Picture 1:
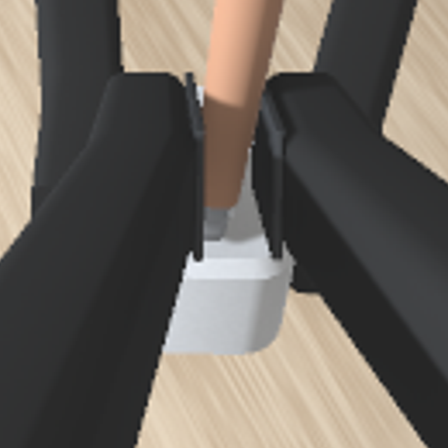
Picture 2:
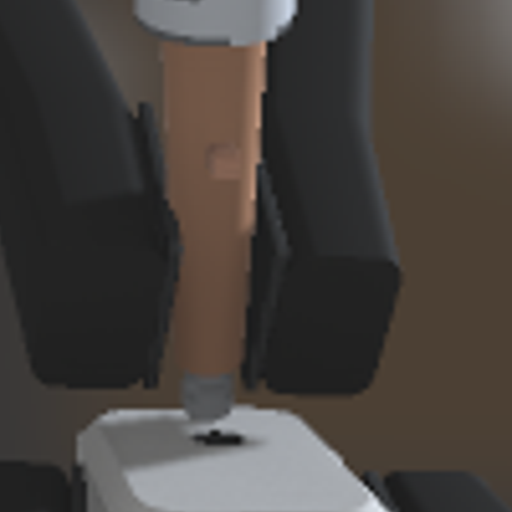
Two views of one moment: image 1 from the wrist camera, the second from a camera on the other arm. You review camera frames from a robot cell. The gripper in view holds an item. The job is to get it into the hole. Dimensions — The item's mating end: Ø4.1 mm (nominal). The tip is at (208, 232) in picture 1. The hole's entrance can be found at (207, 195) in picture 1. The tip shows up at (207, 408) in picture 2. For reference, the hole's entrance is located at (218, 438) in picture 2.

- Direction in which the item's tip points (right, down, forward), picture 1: [-0.14, 0.94, 0.30]
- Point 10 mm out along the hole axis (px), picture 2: (223, 314)
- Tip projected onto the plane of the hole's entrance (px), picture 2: (207, 417)
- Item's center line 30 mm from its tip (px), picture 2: (213, 71)
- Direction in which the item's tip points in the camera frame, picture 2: [0.01, 0.88, 0.48]
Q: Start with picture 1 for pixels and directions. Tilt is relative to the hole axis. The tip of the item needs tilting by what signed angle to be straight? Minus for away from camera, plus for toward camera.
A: -18°
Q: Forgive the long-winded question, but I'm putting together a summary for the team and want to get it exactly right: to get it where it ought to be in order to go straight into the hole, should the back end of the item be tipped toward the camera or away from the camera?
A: Toward
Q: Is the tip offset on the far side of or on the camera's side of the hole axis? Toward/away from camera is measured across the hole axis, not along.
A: Camera's side
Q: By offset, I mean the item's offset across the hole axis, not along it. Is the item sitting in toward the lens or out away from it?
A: in
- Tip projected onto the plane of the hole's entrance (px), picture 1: (207, 236)
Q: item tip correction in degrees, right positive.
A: 2
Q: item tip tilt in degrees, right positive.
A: -2
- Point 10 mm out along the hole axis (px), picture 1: (215, 137)
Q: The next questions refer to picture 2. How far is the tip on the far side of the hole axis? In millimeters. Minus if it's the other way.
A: 6.2
